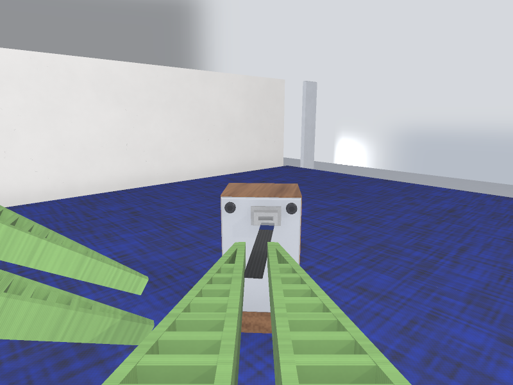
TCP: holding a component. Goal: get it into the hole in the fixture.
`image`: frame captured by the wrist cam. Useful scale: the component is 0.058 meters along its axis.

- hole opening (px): (265, 218)
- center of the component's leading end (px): (267, 223)
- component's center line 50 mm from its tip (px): (255, 266)
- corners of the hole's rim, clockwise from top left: (258, 216), (272, 217), (272, 220), (258, 220)
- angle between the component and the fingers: 7°
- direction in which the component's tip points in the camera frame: [0.13, -0.24, 0.96]
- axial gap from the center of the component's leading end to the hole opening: 7.6 mm
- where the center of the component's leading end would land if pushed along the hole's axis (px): (268, 219)
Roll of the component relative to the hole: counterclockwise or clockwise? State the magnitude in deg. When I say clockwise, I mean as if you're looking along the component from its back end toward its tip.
0°
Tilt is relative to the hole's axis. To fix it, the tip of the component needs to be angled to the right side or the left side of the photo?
It needs to be angled to the left side.
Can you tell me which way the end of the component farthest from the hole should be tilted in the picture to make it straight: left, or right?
Right
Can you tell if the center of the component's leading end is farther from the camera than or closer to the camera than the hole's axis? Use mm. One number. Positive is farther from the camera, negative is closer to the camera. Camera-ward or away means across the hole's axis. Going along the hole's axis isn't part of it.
+0.2
